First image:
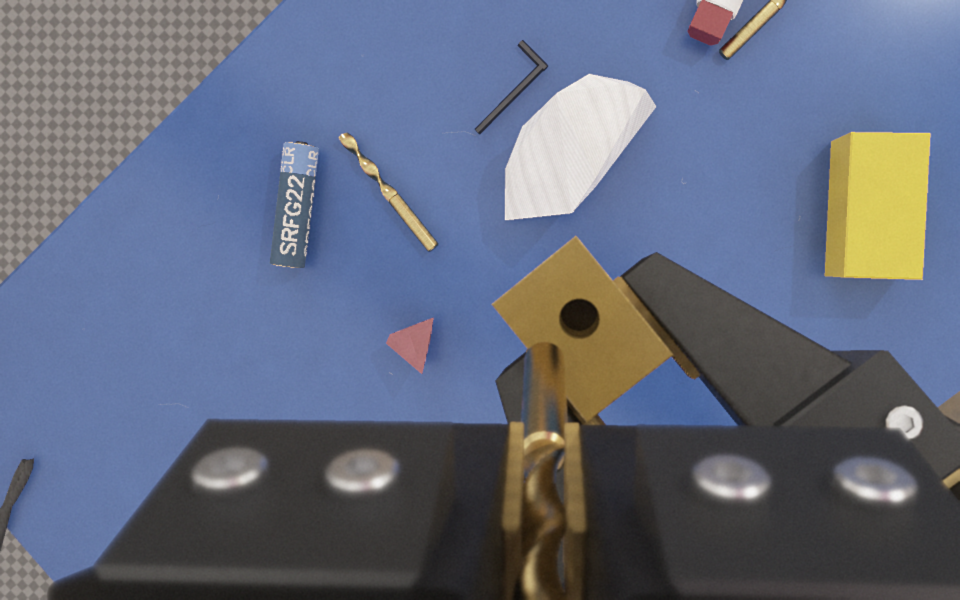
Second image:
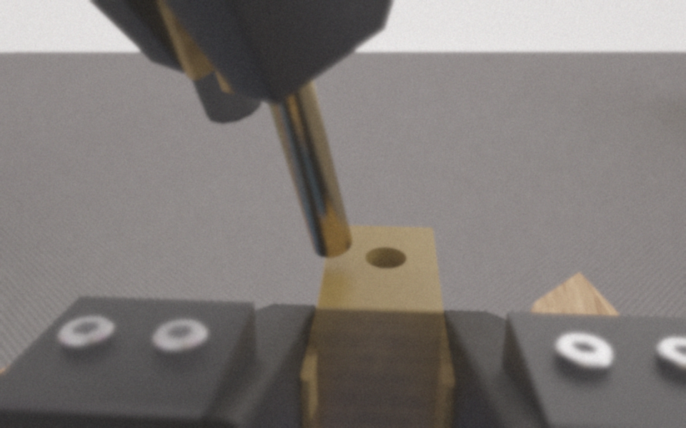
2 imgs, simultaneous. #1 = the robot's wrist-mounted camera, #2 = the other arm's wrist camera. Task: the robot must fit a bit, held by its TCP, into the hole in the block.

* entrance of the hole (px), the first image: x=579, y=318
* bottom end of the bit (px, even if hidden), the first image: x=544, y=358
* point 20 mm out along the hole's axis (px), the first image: x=579, y=329
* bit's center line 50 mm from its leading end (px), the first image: x=543, y=590
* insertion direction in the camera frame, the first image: [0.10, -0.04, 0.99]
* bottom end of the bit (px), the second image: x=333, y=246
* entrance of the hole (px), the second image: x=385, y=257
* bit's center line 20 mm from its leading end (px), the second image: x=300, y=125
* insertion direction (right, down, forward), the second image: [0.00, 0.89, 0.45]
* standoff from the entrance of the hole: 2 mm
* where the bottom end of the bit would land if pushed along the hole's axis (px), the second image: x=333, y=260
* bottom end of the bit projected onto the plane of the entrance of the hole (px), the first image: x=545, y=356
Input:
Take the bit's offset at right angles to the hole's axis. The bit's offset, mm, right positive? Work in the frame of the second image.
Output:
-7 mm
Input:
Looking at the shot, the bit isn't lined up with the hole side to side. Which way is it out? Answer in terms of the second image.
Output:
Left
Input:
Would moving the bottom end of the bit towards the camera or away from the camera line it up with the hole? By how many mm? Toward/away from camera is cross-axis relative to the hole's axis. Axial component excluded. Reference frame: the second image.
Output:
away, 1 mm
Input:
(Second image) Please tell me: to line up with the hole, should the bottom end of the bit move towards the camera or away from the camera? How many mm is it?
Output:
away, 1 mm
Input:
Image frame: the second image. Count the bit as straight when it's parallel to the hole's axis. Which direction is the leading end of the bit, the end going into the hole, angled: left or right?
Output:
right
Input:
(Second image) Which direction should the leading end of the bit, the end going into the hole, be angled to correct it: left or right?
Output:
left
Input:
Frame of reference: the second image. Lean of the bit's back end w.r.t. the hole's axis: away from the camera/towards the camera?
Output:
towards
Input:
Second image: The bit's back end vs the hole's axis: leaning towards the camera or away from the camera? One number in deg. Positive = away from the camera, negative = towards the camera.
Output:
-15
